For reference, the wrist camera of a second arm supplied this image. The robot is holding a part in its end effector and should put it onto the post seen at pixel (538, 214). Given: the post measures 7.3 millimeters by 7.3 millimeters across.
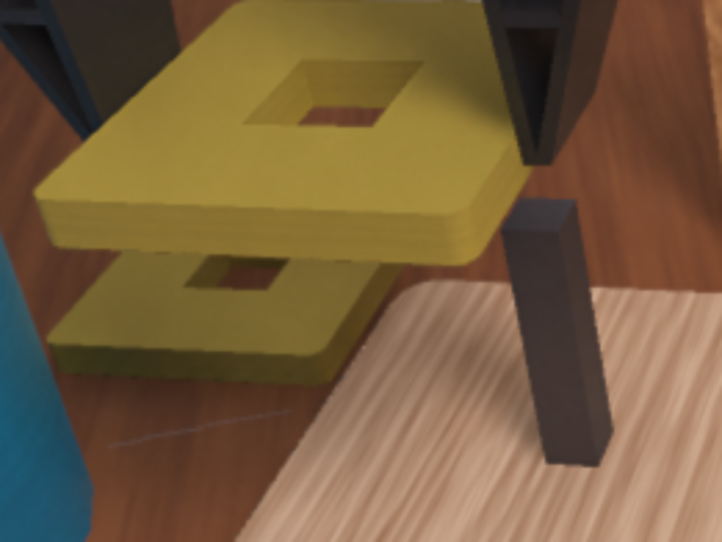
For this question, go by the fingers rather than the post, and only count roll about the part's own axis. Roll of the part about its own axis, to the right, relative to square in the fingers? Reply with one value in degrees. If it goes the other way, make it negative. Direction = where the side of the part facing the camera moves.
0.0
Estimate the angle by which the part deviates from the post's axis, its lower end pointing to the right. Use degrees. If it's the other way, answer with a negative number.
0.0
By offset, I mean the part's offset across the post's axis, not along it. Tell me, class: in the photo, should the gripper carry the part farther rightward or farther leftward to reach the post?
It should carry it farther rightward.
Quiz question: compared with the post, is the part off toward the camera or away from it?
Toward it
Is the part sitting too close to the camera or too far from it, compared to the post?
Too close
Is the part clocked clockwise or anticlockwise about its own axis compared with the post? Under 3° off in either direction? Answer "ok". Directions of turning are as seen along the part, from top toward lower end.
ok
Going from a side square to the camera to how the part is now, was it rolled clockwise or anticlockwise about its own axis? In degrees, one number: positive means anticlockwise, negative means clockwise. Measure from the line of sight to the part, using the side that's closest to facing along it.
-29.8
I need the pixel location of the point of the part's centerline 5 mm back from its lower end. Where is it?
[337, 101]
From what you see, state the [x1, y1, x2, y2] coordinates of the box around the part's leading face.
[42, 42, 609, 268]
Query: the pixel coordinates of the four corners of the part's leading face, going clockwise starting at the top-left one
[42, 248], [250, 42], [609, 46], [474, 268]
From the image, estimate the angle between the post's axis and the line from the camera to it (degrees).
59.3
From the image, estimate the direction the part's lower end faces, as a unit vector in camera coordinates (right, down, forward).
[0.10, 0.86, 0.49]
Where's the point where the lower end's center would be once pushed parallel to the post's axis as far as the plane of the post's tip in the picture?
[374, 256]
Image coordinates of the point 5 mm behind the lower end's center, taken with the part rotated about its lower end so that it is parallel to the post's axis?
[337, 101]
